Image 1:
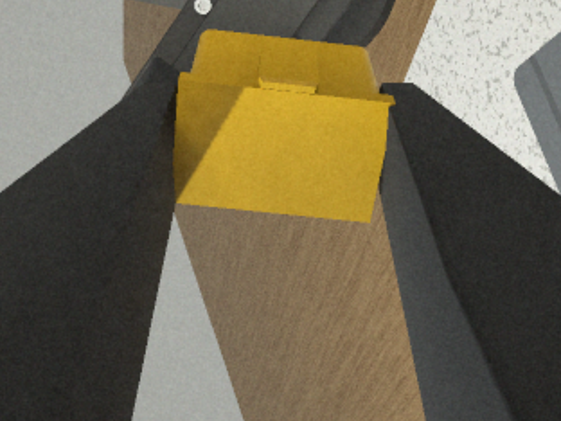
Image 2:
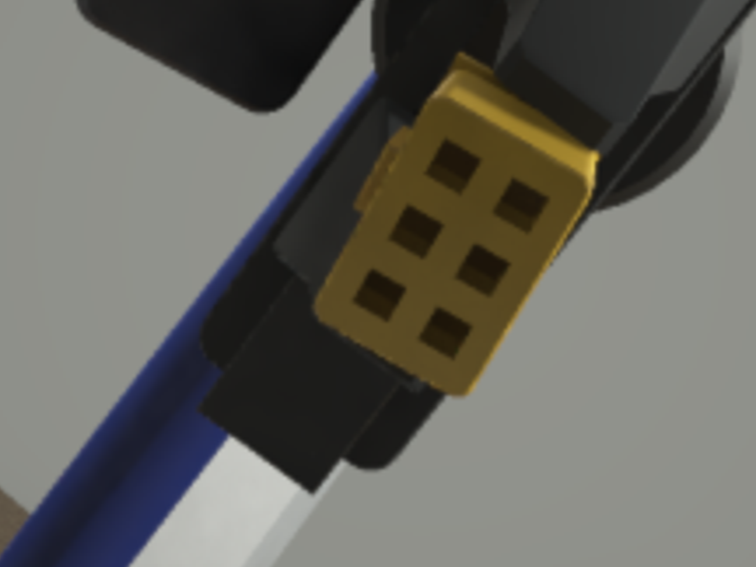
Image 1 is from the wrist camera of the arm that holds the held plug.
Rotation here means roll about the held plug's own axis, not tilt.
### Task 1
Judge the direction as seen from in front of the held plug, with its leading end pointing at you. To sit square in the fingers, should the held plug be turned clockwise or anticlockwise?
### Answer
Clockwise

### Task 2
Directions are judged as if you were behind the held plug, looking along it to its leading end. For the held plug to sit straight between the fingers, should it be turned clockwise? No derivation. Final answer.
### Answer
No

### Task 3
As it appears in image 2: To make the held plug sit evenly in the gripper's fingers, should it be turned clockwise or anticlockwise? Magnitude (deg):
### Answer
7 deg clockwise

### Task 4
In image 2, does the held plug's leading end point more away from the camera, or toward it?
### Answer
Toward
